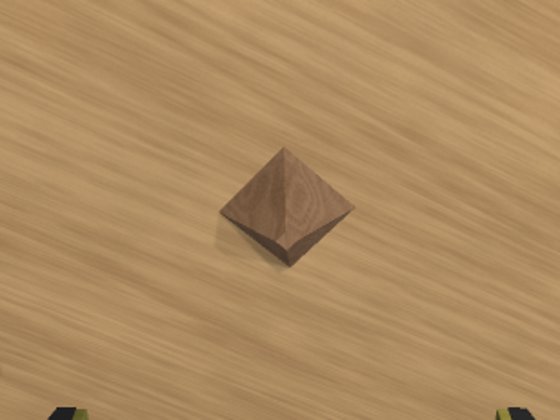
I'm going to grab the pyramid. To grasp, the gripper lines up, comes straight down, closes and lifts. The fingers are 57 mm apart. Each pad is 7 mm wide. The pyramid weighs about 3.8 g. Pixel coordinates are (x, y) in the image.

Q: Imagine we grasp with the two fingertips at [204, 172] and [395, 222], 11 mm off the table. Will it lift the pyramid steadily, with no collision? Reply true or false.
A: false
